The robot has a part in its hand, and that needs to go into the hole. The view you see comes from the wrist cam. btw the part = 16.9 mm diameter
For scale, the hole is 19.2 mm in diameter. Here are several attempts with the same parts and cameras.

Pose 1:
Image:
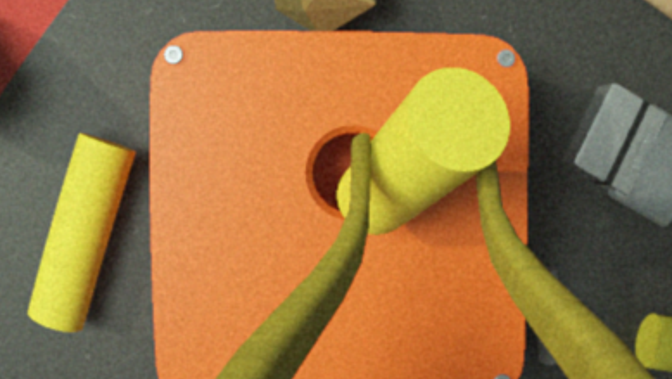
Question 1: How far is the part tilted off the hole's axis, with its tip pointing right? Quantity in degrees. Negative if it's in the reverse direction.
-9
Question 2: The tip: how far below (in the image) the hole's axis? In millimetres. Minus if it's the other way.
5.0
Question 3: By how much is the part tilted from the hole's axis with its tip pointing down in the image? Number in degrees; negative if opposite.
16

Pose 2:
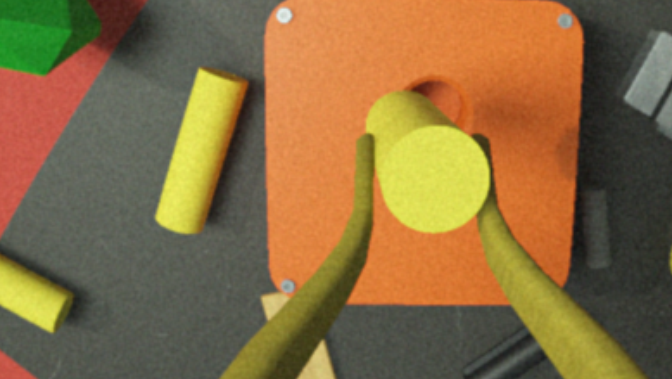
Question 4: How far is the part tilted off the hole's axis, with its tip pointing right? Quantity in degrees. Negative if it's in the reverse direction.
-4
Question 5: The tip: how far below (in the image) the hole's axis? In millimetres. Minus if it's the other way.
-3.4
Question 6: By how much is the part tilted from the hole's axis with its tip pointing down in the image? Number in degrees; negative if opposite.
0

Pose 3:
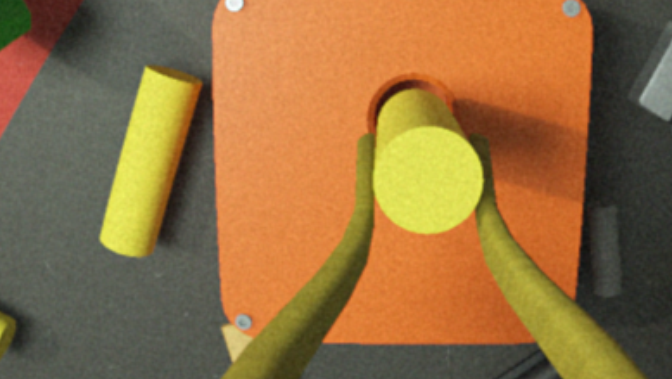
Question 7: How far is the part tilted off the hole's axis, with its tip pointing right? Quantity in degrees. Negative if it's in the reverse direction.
0
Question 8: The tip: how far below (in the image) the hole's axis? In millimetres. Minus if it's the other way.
0.0
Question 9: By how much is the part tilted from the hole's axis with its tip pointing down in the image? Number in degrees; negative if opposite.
0

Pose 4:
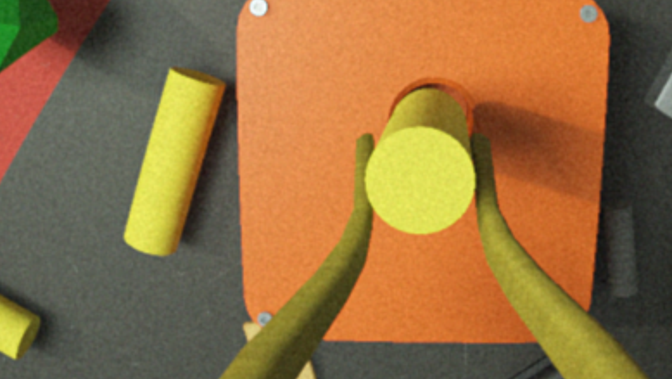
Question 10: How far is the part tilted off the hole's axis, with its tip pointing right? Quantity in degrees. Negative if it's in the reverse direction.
3
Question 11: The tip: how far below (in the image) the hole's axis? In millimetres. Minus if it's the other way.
-1.4
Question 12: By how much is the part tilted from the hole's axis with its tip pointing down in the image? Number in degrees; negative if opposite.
0

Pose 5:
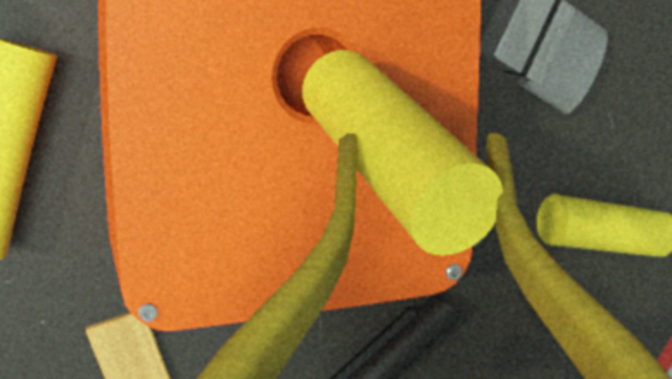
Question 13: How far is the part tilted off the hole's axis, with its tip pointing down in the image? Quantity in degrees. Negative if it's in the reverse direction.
-15
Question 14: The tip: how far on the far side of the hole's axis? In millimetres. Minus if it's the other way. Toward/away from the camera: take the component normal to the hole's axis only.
1.5
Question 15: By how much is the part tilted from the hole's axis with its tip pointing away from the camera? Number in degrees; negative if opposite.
-6

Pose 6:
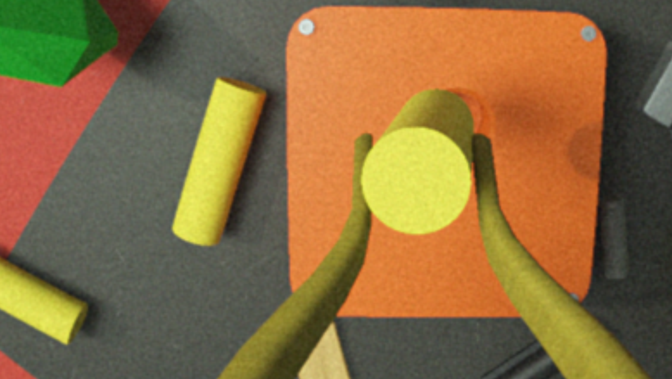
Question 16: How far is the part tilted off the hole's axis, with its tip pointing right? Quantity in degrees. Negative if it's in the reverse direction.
7
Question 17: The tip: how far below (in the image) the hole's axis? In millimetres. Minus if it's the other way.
-7.2
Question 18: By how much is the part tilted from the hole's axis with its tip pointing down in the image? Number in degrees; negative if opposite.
0

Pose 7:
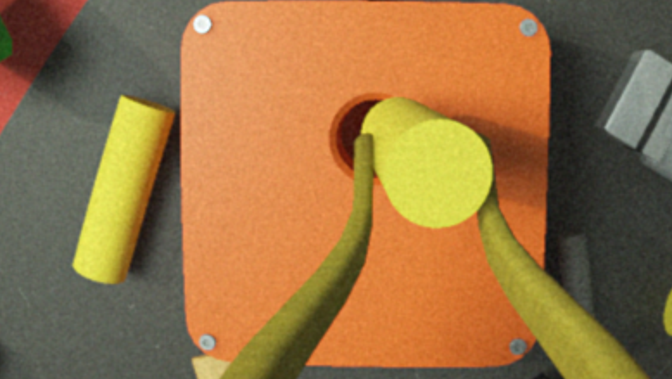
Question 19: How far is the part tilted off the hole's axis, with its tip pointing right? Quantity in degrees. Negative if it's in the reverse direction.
-5
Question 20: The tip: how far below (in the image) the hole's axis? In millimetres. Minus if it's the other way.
-1.8
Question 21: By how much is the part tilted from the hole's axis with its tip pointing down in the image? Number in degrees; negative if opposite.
-3
